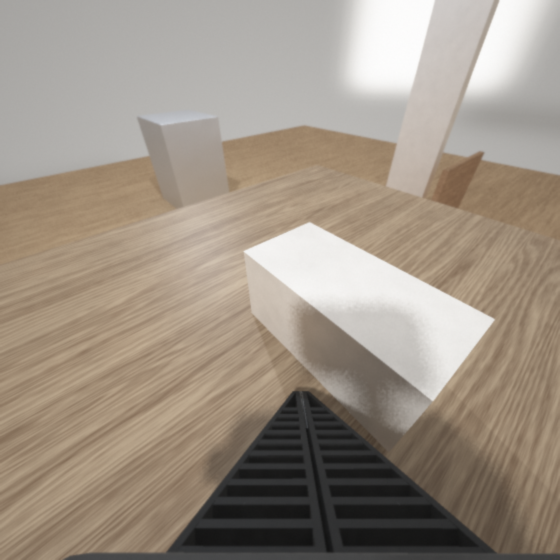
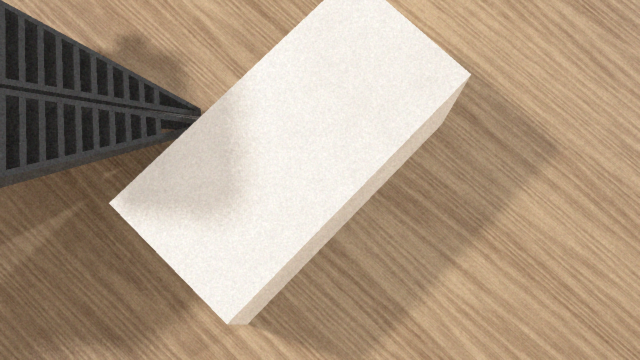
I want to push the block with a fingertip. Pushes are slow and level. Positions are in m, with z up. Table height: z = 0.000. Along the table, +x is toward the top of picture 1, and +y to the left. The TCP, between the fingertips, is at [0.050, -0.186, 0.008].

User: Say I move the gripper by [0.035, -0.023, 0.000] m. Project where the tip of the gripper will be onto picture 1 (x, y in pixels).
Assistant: [330, 347]

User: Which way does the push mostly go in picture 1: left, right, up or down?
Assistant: up

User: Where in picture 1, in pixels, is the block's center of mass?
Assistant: [341, 315]

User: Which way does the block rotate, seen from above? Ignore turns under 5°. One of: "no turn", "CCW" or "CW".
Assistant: no turn
